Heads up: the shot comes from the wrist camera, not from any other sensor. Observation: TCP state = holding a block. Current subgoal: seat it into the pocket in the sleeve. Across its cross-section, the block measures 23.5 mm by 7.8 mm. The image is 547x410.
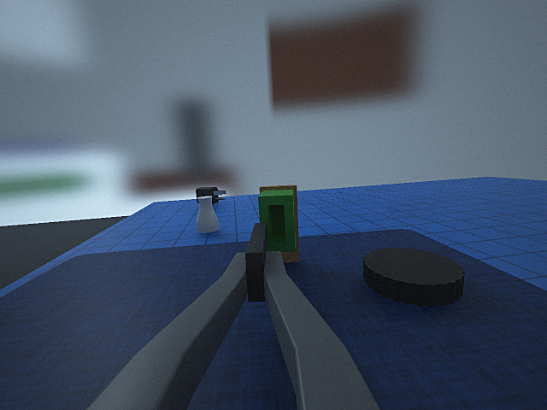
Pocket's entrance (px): (276, 224)
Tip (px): (261, 240)
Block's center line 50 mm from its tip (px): (256, 271)
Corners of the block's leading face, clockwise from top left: (254, 222), (266, 222), (268, 256), (256, 257)
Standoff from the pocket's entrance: 0.8 mm
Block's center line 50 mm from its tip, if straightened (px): (247, 274)
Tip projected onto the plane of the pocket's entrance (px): (261, 239)

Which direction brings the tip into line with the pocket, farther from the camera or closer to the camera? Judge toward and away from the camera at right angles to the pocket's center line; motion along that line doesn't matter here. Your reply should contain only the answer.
Closer

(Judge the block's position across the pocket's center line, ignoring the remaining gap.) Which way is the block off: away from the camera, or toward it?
away

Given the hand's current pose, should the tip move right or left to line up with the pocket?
Right

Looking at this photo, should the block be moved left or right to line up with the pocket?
It should be moved right.

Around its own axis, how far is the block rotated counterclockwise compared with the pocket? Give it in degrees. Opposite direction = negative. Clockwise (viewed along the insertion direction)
-0.5

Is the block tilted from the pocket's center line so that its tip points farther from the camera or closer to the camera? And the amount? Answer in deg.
Farther, 3.1 degrees

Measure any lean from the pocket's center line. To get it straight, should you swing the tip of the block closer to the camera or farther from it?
closer

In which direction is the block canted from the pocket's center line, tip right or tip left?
Left

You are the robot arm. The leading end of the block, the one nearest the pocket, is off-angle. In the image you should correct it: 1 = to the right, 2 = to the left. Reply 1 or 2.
1
